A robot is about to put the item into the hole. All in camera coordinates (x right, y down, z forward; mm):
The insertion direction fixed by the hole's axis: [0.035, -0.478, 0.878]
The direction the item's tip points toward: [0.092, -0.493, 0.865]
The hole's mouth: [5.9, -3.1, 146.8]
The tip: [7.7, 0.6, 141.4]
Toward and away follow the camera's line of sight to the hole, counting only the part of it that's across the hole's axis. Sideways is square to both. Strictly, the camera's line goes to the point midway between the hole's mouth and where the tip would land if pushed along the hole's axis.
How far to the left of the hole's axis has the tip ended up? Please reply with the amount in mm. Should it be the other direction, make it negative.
-1.9

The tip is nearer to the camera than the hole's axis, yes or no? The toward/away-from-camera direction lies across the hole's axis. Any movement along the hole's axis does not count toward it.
no

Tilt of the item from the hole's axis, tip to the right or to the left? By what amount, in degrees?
3.3 deg right

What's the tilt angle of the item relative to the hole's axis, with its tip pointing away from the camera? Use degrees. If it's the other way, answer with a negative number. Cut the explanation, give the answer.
-1.0
